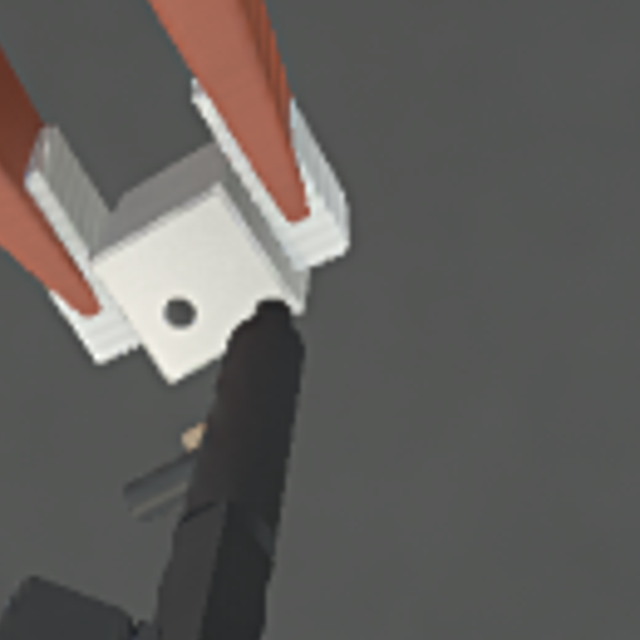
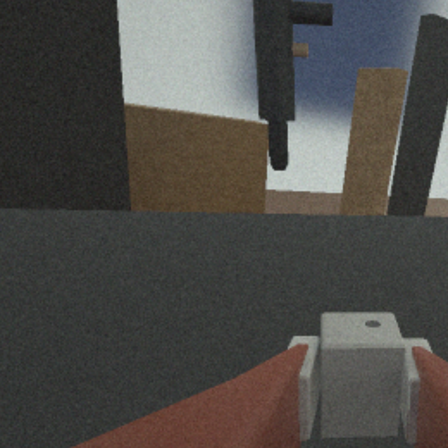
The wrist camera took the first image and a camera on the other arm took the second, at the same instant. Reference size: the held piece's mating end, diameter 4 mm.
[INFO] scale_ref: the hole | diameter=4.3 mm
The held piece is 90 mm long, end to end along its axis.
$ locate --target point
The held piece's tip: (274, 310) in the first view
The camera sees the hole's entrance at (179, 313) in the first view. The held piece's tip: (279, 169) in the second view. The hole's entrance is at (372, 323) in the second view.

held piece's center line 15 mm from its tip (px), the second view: (276, 91)
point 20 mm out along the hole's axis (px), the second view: (376, 253)
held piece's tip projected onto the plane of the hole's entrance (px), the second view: (285, 335)
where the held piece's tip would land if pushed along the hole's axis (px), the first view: (301, 184)
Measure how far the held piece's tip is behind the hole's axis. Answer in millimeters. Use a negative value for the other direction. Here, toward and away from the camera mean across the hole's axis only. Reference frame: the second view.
-7.3
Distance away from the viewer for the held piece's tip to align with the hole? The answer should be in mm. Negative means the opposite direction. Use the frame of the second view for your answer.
7.3
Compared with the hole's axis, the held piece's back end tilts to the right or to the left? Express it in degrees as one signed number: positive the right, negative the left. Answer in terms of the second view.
0
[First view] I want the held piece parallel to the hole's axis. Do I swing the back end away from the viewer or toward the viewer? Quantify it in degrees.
0°
